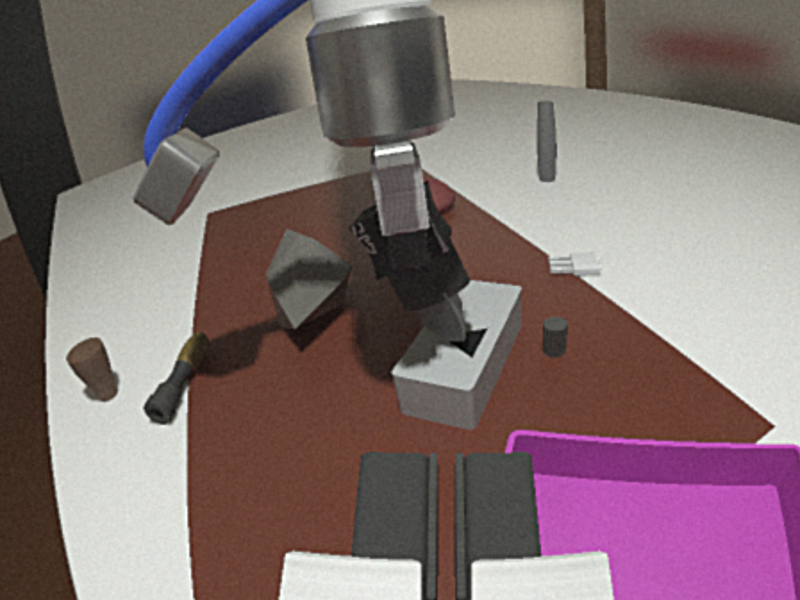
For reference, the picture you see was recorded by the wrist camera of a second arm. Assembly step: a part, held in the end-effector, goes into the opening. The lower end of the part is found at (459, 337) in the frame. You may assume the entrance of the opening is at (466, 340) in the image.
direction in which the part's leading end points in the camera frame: [0.42, 0.84, 0.33]
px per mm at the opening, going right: 1.9
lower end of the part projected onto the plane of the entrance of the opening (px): (459, 345)
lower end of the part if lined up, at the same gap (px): (466, 332)
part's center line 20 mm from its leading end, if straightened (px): (455, 304)

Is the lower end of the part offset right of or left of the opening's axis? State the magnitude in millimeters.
4 mm left

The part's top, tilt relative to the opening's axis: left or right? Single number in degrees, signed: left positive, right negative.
19

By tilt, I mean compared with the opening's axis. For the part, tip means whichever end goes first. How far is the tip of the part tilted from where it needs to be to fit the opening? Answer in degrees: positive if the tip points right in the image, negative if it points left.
+19°

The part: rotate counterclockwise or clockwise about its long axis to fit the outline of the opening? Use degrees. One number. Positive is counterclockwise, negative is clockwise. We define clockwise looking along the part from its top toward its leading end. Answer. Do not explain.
-21

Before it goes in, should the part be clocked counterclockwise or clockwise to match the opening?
clockwise

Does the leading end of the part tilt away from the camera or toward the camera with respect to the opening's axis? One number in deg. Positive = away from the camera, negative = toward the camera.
-9

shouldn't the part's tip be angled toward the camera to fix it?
no

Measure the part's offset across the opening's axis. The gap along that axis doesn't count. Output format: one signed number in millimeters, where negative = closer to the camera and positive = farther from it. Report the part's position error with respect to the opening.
-4
